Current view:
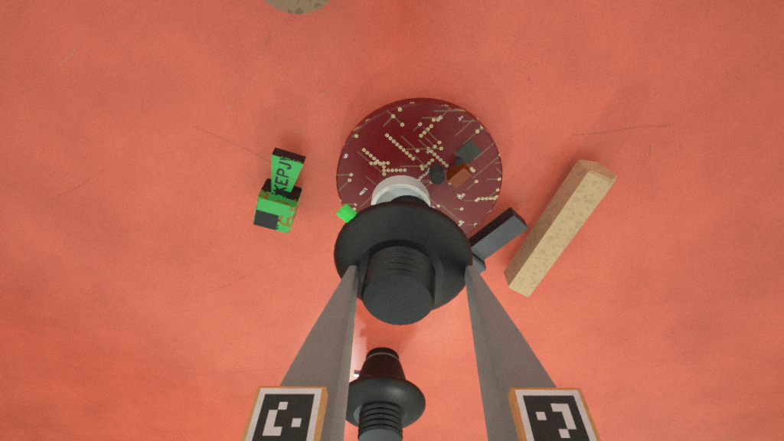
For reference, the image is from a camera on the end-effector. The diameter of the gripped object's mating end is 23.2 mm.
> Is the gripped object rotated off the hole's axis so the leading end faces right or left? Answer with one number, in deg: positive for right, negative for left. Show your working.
Leading end at (408, 215)
50 mm back along its center line: (399, 287)
If it were straight, that would be at (411, 291)
The difference has a component of 12.7 px left
At about 2.69 px/mm, that's 12.7 / 2.69 = 4.7 mm
Its tail end leans asin(4.7 / 50) = 5° that way, so its leading end points right
Final answer: 5
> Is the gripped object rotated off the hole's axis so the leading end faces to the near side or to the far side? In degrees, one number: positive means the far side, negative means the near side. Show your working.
Leading end at (408, 215)
50 mm back along its center line: (399, 287)
If it were straight, that would be at (411, 291)
The difference has a component of 3.7 px to the near side
At about 1.94 px/mm, that's 3.7 / 1.94 = 1.9 mm
Its tail end leans asin(1.9 / 50) = 2° that way, so its leading end points to the far side
Final answer: 2
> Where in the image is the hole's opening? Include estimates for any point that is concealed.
(400, 210)
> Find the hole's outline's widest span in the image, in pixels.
52 px
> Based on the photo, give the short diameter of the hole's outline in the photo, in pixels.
43 px
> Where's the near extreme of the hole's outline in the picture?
(399, 187)
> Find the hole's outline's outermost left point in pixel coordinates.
(374, 211)
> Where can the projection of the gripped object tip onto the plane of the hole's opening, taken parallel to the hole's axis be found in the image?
(408, 213)
